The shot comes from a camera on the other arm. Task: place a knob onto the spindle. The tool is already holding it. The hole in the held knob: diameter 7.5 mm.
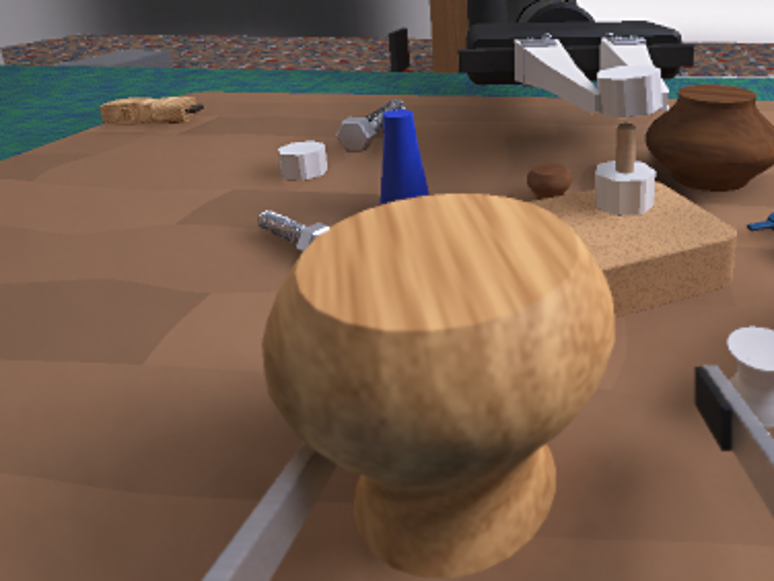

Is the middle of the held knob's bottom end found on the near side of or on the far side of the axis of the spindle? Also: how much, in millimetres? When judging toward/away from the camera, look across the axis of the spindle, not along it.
Hard to tell from this view: probably between 7 mm to the near side and 5 mm to the far side. A closer look or another angle would help.
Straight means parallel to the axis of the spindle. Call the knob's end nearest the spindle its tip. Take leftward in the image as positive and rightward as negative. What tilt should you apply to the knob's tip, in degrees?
6°
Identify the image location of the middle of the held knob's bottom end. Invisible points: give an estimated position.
(630, 109)
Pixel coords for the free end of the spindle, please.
(626, 125)
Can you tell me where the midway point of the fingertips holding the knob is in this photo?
(631, 102)
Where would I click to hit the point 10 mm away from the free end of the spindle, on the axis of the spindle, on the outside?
(627, 99)
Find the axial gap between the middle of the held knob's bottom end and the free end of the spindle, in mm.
7
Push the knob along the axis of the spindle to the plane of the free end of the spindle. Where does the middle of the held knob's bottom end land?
(629, 126)
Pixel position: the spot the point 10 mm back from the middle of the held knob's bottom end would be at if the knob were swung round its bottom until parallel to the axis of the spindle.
(631, 82)
